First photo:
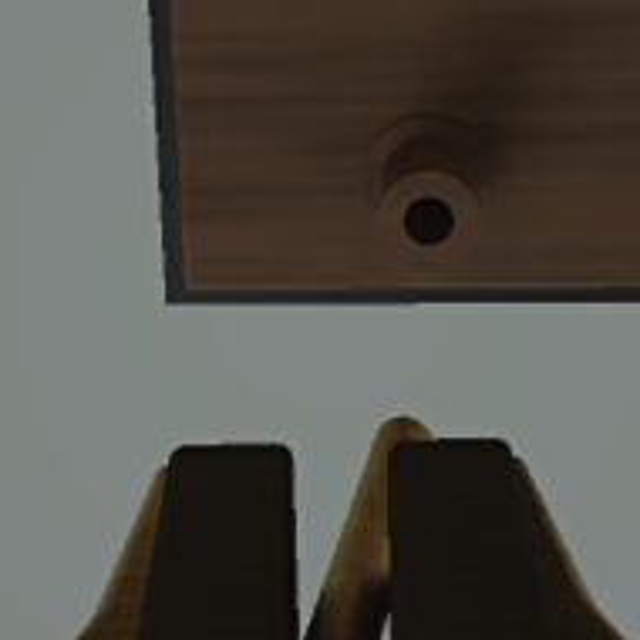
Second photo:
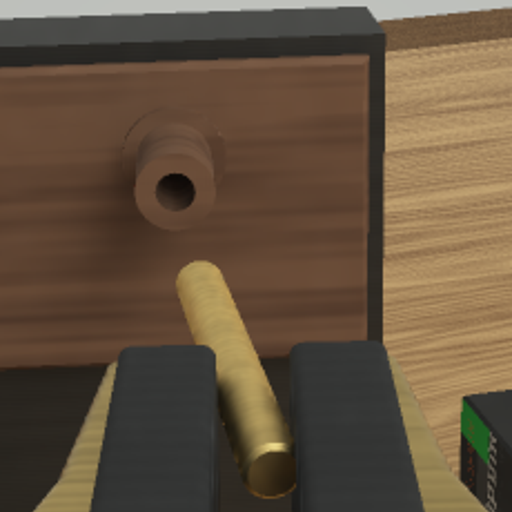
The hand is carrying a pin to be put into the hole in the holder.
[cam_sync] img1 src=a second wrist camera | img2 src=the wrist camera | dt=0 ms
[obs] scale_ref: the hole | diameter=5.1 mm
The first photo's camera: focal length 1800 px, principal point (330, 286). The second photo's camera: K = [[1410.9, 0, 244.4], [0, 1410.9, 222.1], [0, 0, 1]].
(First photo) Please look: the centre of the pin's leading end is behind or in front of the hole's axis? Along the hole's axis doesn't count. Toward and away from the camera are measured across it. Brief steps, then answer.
The first photo: tip at (404, 441), hole at (428, 221)
The second photo: tip at (199, 281), hole at (175, 192)
Let g be the gap along the axis, d the offset away from the first photo's camera, and s the offset to the right in the first photo
s ≈ -2.0 mm
In the first photo it looks 17.2 mm out along the axis: 0.3 g + 0.95 d + 0.02 s = 17.2
In the second photo it looks 8.8 mm out along the axis: 0.32 g - 0.95 d = 8.8
Solving: g = 42.0 mm, d = 4.9 mm
Final answer: behind
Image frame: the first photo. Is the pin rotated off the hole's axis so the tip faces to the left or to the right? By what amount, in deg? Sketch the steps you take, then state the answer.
Tip at (404, 441)
20 mm back along its center line: (367, 561)
If it were straight, that would be at (402, 564)
The difference has a component of 35.3 px to the left
At about 14.78 px/mm, that's 35.3 / 14.78 = 2.4 mm
Its rear end leans asin(2.4 / 20) = 7° that way, so its tip points to the right
Final answer: right, 7°
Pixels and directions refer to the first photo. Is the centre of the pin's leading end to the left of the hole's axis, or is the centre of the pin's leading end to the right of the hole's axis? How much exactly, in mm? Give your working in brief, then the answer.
Tip at (404, 441), hole at (428, 221)
Gap along the axis ≈ 42.2 mm
Pushed straight in, it lands at (408, 266)
Its miss has a component of 20.3 px to the left
Scale that way ≈ 10.04 px/mm
Offset = 20.3 / 10.04 = 2.0 mm
Final answer: left, 2.0 mm
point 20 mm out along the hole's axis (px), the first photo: (429, 288)
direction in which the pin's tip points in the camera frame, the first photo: [0.17, -0.33, 0.93]
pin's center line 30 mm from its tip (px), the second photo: (254, 425)
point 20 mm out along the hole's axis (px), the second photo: (177, 247)
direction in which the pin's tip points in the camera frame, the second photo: [-0.18, -0.34, 0.93]
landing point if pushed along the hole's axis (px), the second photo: (190, 155)
